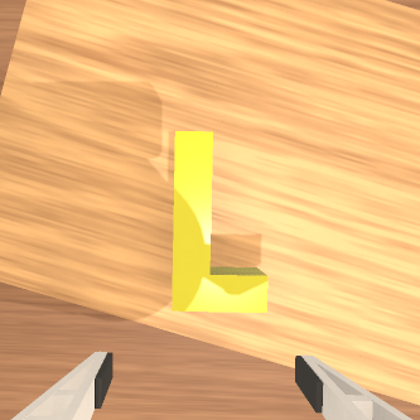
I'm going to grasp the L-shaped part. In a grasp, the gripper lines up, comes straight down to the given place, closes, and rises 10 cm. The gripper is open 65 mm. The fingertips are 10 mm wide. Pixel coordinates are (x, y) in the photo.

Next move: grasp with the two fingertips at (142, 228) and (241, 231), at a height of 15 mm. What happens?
It's held firmly, and lifts cleanly.
